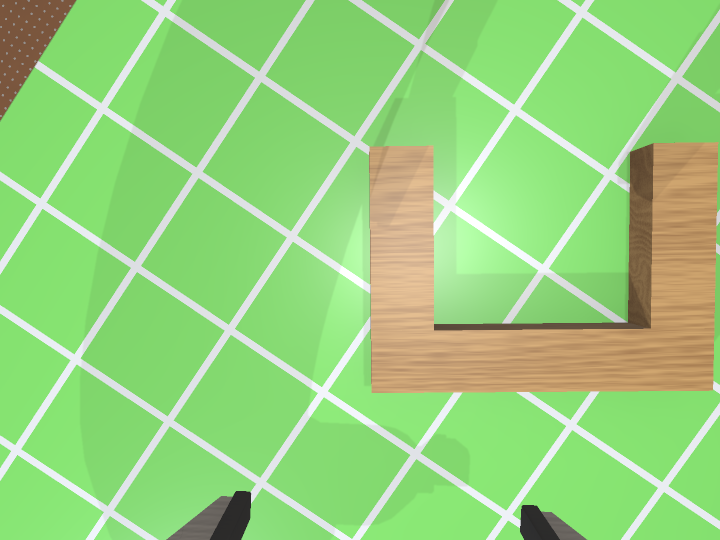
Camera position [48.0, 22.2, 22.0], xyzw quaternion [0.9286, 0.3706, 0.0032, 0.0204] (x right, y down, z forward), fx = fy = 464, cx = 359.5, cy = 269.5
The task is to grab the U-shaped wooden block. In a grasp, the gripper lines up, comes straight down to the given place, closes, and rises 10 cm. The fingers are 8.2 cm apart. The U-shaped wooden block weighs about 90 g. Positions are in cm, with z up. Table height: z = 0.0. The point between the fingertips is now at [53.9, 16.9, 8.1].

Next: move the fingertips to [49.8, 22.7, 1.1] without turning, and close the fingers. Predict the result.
It's held firmly, and lifts cleanly.

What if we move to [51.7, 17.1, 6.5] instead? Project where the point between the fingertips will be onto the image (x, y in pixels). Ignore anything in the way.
[341, 436]

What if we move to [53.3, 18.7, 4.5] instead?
[403, 414]

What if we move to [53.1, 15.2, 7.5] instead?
[328, 521]
